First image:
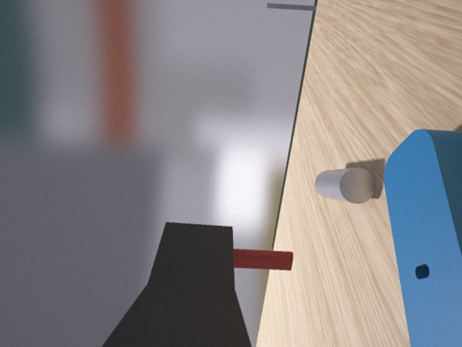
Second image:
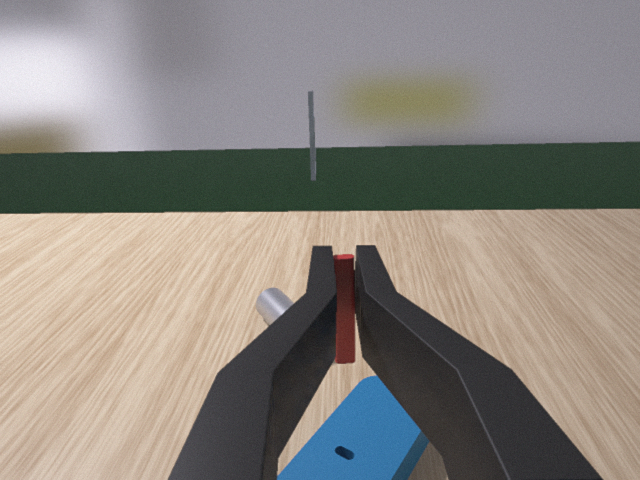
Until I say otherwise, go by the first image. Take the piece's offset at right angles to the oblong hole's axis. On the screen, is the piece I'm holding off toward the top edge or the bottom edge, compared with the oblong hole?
top
